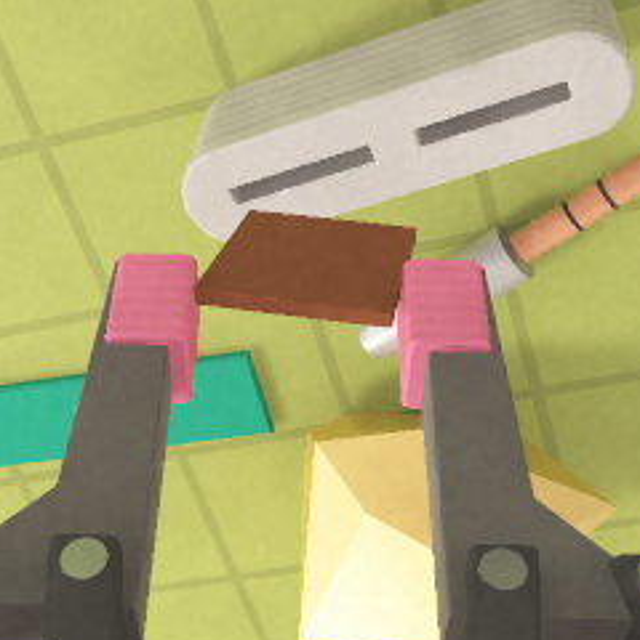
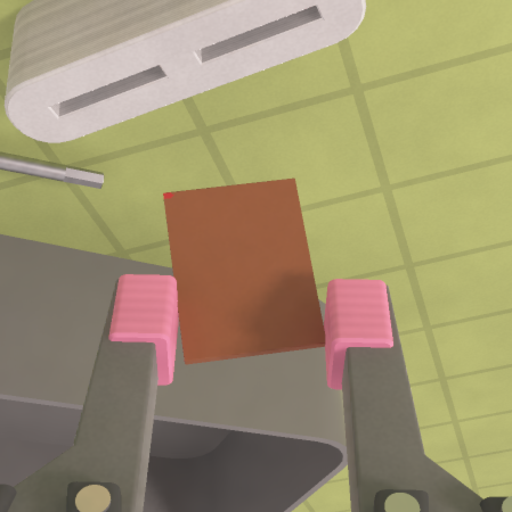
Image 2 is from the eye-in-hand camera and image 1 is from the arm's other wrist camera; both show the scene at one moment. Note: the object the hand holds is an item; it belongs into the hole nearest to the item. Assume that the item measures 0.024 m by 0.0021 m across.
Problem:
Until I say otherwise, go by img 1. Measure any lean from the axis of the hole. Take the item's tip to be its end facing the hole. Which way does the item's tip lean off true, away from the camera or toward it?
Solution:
Away
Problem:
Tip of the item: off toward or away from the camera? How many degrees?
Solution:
Away, 11.4°
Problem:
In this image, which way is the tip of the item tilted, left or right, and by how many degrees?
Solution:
Right, 6.5 degrees
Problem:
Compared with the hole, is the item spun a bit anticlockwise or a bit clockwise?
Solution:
clockwise
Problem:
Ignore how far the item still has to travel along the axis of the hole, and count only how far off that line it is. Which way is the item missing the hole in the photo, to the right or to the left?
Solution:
It's missing it to the right.
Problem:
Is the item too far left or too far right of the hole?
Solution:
right
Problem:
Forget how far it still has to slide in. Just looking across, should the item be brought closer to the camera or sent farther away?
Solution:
farther away
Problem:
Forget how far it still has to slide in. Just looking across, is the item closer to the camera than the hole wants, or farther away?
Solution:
closer
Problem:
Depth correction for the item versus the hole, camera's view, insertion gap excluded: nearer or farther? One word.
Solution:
farther
